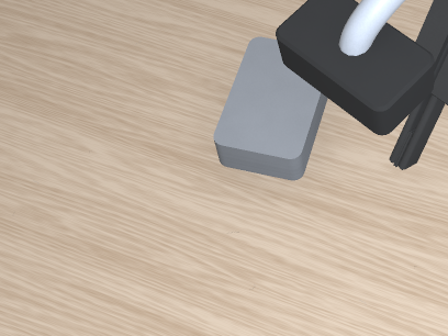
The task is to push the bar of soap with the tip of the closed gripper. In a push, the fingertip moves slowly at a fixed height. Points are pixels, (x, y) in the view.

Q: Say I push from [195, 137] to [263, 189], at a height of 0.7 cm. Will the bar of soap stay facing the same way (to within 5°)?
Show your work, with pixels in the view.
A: In the view, it goes mostly right.
The center of mass is at [276, 107].
The push's line passes below the center of mass.
Pushing right, below the center of mass, turns it counterclockwise.
Answer: No.
